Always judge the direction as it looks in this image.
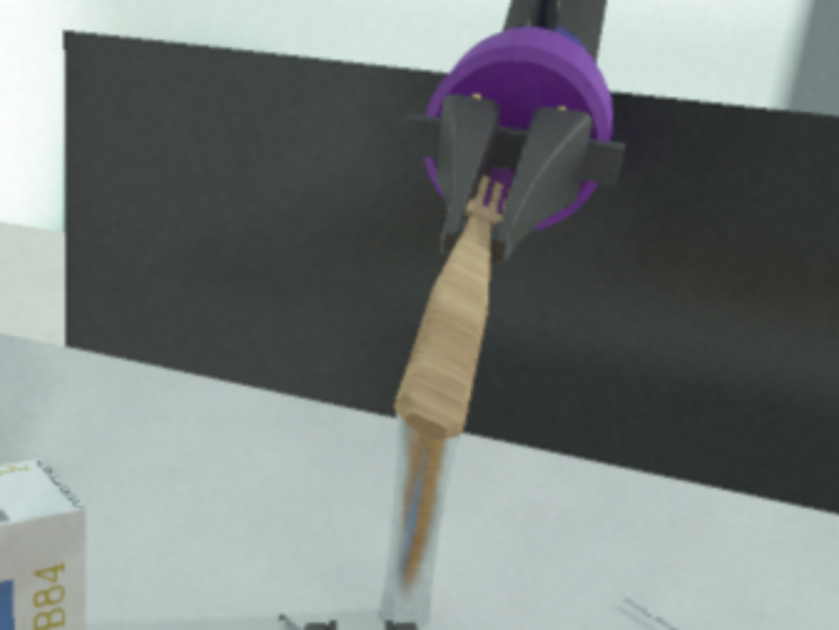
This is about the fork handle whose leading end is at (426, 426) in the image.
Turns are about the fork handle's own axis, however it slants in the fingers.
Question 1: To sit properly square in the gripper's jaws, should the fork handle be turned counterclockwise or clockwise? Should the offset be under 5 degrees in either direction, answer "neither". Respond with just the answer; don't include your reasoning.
counterclockwise
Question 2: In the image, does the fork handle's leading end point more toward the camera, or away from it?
toward
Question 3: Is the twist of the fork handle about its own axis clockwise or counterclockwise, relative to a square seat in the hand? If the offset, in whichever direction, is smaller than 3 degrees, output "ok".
clockwise
